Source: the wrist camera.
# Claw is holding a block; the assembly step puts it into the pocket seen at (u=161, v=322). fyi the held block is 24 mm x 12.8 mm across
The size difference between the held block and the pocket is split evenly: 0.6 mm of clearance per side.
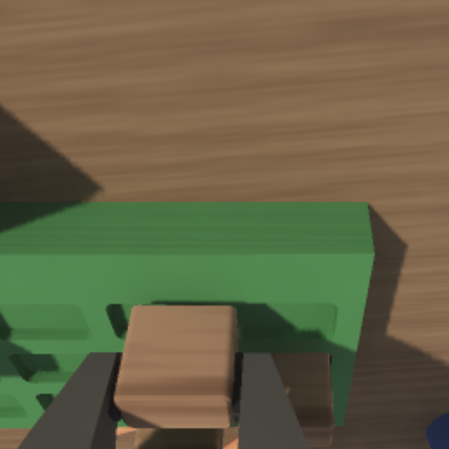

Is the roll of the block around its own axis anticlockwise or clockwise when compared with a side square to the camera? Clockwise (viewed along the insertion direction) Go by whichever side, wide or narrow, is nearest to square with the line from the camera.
anticlockwise

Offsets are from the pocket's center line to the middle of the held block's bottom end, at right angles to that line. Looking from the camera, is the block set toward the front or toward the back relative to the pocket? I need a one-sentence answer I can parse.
It is set toward the front.

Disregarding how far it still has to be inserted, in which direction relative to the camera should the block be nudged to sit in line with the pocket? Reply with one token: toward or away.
away

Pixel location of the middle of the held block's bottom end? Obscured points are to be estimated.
(187, 320)

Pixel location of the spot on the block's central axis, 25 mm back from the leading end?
(175, 411)

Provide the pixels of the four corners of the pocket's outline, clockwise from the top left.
(103, 303), (208, 303), (214, 339), (117, 339)

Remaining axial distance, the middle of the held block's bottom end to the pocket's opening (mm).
3.7 mm

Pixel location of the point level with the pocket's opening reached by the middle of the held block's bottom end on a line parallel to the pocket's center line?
(188, 309)

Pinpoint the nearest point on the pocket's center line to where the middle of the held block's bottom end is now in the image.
(159, 334)
